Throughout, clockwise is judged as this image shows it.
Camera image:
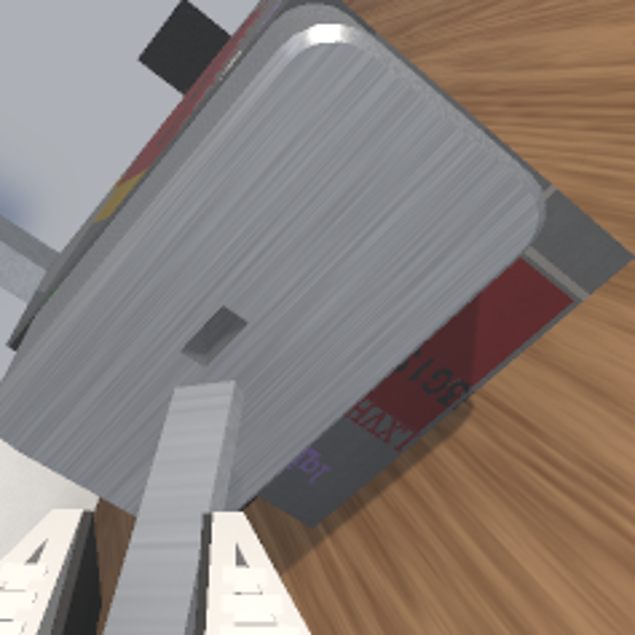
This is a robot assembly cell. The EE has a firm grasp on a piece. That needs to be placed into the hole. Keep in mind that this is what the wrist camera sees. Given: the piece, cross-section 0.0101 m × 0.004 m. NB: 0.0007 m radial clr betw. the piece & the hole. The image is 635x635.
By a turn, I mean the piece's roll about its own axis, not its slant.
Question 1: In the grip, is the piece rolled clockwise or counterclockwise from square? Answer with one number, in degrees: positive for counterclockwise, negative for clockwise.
22.1
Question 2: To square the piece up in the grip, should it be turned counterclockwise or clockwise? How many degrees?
22.1 degrees clockwise
